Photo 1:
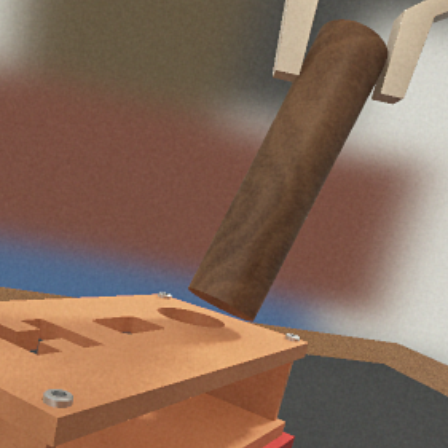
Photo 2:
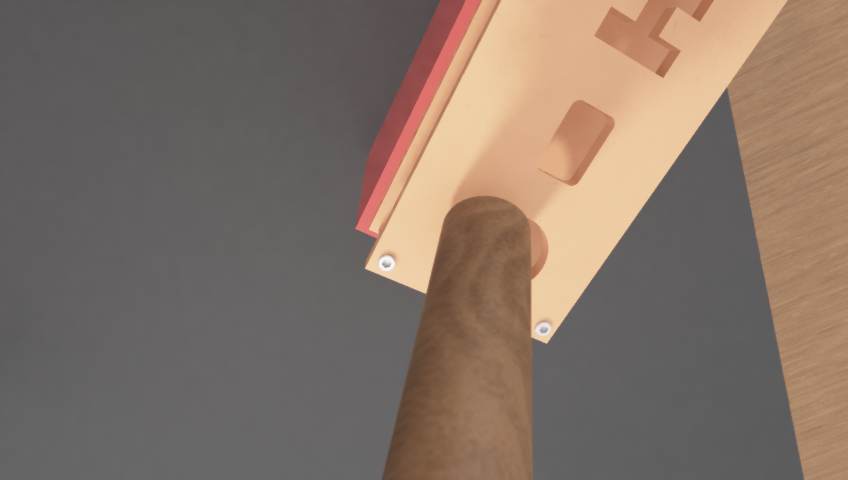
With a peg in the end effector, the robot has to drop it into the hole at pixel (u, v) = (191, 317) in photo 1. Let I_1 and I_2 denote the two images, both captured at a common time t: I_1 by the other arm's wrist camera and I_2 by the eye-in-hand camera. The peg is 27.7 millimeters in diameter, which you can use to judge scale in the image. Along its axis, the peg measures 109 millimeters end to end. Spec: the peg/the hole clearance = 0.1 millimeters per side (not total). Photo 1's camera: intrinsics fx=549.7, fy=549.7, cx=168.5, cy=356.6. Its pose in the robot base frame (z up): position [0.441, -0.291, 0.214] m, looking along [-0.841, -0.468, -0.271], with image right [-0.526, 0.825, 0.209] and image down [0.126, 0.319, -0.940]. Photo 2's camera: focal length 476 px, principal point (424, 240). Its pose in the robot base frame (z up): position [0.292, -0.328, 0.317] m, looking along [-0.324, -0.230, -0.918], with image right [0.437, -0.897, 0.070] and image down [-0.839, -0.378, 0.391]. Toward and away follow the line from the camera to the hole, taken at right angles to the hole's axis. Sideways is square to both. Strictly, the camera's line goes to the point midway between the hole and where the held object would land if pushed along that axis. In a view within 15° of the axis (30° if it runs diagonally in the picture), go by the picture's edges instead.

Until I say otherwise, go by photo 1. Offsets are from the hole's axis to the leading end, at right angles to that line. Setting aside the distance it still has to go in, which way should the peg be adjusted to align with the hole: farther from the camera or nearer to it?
Farther
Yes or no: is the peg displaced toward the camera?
Yes
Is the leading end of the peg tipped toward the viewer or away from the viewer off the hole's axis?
Toward
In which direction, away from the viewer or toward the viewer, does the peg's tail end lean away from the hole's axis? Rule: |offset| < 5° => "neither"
Away
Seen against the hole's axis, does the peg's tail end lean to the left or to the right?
Right
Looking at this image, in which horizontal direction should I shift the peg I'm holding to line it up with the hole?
To the left.
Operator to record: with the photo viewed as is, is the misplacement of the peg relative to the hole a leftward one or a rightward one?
Rightward
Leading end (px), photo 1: (220, 305)
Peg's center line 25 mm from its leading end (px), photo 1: (250, 245)
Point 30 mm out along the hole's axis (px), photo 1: (208, 243)
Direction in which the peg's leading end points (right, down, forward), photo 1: [-0.46, 0.89, 0.01]
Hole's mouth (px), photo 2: (508, 253)
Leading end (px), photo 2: (485, 233)
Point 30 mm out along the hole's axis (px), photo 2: (532, 297)
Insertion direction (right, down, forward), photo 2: [-0.07, -0.39, 0.92]
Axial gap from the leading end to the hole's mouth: 9 mm
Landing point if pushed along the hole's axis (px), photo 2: (480, 222)
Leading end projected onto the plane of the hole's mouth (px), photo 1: (214, 328)
